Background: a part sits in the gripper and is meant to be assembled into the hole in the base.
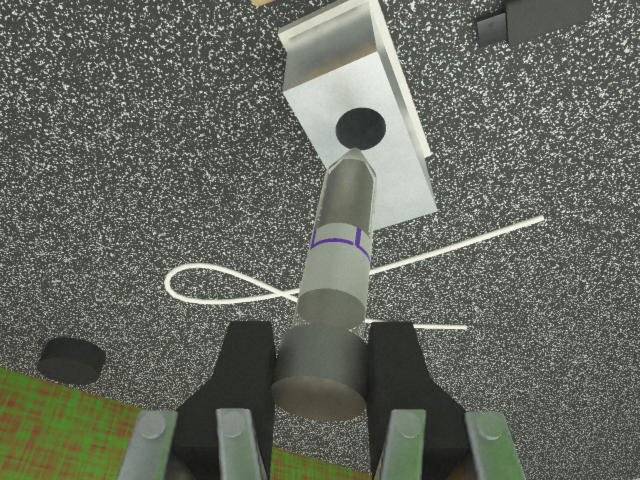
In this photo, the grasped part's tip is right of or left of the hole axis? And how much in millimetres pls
2.9 mm left
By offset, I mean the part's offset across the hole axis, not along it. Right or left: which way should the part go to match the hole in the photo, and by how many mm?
Right, 2.9 mm
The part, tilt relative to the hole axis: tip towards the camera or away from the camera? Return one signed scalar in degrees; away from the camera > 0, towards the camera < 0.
3
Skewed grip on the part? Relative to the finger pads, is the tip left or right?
Right
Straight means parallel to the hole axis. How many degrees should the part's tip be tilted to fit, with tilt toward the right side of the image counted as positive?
-8°
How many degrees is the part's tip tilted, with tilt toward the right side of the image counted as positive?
8°
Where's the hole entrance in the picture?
(360, 129)
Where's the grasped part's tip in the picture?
(355, 152)
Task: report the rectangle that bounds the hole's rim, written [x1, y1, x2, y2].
[335, 107, 386, 150]
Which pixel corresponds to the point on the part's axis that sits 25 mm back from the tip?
(348, 195)
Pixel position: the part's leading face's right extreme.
(361, 152)
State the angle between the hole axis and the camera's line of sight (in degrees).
34
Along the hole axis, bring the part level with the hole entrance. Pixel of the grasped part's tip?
(353, 130)
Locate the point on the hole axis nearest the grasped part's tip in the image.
(362, 152)
